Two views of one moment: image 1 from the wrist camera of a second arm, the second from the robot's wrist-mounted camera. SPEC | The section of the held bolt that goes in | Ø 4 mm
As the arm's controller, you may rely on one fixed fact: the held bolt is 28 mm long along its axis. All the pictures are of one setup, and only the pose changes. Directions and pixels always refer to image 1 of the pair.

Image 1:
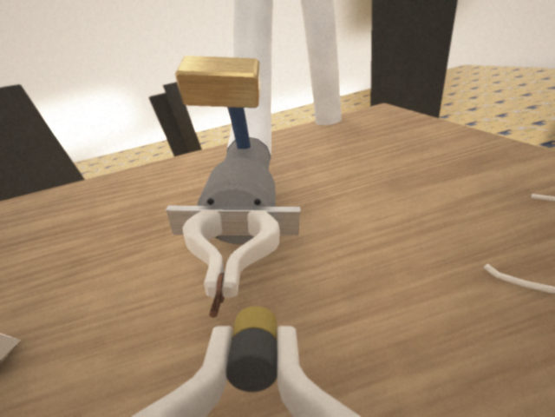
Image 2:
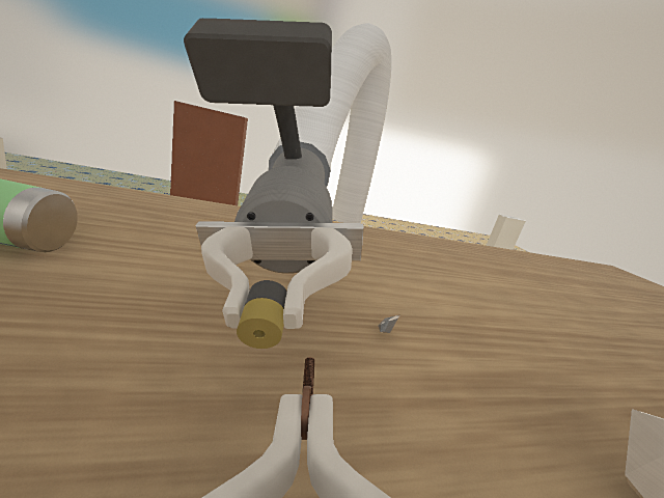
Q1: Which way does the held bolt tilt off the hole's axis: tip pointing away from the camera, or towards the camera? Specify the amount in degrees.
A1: 0°
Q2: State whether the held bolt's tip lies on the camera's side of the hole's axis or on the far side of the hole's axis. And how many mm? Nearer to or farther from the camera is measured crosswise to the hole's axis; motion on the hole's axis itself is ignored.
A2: Far side, 8.0 mm
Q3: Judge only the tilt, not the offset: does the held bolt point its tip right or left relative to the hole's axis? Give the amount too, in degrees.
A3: 0°
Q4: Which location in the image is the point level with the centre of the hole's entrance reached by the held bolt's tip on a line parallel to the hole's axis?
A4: (208, 330)

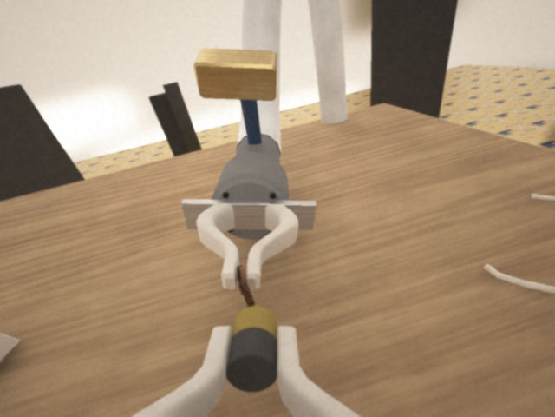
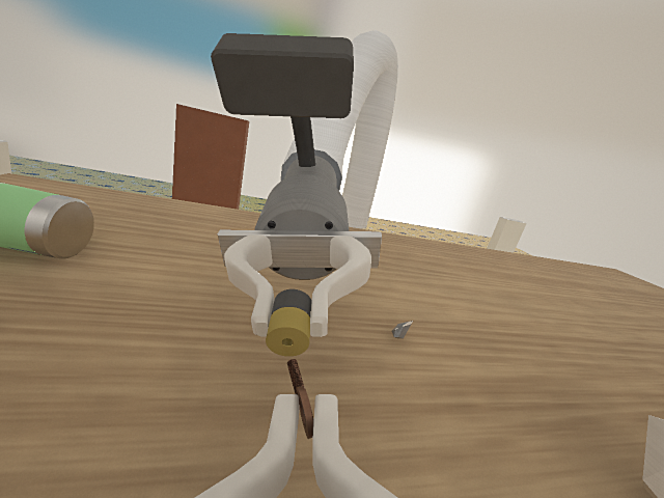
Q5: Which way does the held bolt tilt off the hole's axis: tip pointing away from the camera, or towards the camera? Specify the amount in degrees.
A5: Towards, 2°
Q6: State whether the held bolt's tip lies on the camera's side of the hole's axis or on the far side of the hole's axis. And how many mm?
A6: Camera's side, 1.0 mm
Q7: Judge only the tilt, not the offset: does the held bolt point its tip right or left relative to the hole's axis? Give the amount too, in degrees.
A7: Right, 19°
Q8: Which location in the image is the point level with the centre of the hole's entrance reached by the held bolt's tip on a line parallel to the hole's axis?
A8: (249, 320)
